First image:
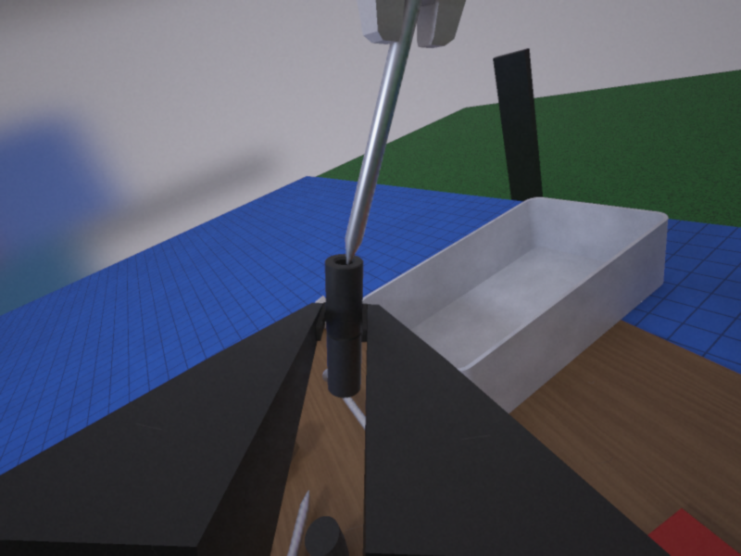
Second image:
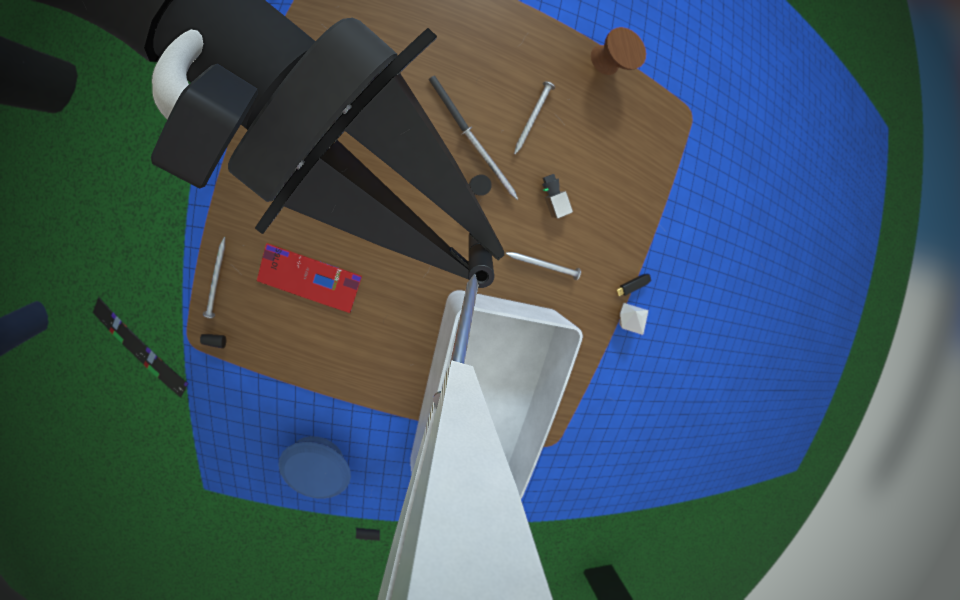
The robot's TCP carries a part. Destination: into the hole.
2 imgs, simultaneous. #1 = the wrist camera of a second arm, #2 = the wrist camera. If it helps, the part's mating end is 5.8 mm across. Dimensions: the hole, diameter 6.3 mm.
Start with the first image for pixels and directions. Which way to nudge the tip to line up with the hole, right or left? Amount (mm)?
left, 1.3 mm
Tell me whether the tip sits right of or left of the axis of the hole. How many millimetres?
right, 1.3 mm
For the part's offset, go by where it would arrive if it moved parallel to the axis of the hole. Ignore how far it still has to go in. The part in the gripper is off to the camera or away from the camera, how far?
To the camera, 3.7 mm.
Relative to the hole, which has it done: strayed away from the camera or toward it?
toward
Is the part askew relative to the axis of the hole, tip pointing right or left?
left
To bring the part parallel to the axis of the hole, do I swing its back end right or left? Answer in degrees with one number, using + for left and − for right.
12
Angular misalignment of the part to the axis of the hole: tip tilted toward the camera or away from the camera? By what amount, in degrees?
toward, 1 degree
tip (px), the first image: [347, 263]
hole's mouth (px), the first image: [344, 260]
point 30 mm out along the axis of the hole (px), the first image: [344, 173]
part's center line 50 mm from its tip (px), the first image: [384, 109]
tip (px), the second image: [474, 274]
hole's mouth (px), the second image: [481, 276]
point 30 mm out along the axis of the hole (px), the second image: [483, 307]
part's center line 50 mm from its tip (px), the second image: [460, 345]
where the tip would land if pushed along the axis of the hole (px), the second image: [474, 274]
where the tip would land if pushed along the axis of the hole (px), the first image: [347, 264]
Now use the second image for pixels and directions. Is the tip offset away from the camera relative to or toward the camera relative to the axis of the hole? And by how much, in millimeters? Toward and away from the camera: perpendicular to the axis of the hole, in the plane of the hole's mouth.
toward, 1.8 mm
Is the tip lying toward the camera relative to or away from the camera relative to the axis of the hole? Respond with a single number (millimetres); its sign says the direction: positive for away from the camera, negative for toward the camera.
-1.8
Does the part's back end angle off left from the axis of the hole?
yes
